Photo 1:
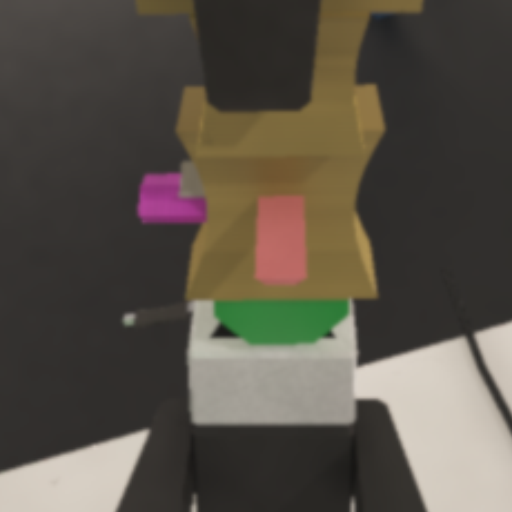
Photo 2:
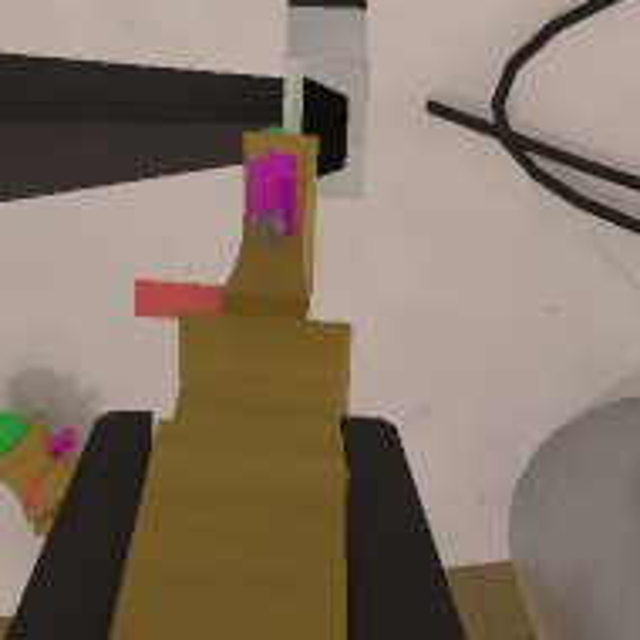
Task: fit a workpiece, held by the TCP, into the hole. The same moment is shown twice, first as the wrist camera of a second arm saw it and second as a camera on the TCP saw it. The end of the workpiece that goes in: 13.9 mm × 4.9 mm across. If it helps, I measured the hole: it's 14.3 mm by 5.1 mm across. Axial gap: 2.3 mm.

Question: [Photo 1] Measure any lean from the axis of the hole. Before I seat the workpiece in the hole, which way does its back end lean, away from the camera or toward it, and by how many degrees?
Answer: Toward the camera, by 2 degrees.
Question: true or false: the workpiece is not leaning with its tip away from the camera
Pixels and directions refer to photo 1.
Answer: false
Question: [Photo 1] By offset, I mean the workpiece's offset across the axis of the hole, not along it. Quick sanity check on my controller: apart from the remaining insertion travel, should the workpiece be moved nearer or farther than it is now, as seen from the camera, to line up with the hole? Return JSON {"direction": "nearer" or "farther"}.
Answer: {"direction": "farther"}
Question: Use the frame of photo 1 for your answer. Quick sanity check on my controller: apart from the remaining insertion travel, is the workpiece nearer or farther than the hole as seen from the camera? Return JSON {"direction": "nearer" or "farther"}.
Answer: {"direction": "nearer"}
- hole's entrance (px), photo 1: (273, 320)
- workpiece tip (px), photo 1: (281, 335)
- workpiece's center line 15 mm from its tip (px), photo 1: (281, 222)
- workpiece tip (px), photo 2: (284, 152)
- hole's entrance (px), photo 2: (324, 131)
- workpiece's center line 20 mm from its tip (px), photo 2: (271, 302)
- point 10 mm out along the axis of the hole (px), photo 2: (324, 198)
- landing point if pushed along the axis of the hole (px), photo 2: (285, 137)
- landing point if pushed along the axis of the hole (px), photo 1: (281, 352)
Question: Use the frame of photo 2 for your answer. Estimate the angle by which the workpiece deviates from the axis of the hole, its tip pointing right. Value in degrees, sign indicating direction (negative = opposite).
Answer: 2
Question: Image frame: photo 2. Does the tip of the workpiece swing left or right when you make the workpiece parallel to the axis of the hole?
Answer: left
